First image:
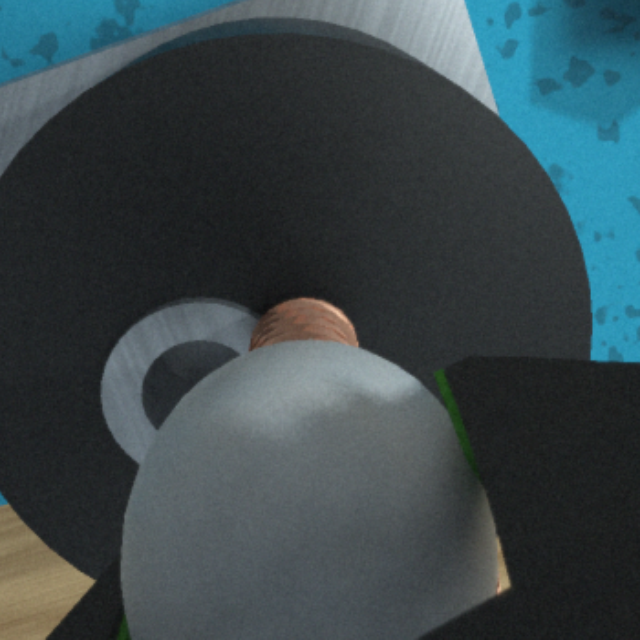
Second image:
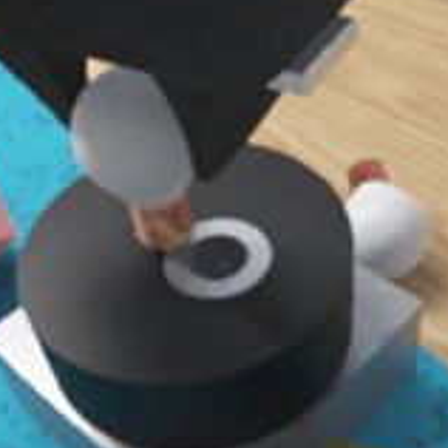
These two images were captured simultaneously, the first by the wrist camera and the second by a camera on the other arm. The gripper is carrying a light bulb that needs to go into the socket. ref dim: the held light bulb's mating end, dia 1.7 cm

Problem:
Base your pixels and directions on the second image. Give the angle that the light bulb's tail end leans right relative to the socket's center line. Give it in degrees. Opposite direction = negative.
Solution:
-1.9
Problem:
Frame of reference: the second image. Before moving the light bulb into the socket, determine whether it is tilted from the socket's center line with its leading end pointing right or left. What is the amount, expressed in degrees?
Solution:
right, 1.9 deg
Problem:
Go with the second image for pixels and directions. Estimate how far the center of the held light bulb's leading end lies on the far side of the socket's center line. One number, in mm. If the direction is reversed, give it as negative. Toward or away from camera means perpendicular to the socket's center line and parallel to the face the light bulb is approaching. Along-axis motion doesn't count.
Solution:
+12.8
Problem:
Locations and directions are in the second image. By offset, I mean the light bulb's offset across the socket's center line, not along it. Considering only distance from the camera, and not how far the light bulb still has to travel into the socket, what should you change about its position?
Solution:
Move it closer to the camera
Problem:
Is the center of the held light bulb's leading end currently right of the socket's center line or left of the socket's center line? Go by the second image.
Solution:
left
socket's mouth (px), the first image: (200, 394)
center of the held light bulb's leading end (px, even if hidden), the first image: (303, 347)
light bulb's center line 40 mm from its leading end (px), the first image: (309, 544)
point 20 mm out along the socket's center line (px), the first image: (184, 485)
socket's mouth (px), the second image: (217, 256)
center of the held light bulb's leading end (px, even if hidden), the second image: (166, 230)
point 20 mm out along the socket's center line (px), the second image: (208, 204)
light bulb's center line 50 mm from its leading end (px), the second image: (131, 94)
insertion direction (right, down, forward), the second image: [0.06, 0.69, 0.72]
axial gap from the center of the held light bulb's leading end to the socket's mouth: 1.8 mm
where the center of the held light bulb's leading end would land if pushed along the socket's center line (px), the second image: (167, 234)
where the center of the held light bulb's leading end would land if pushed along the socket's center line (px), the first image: (303, 341)
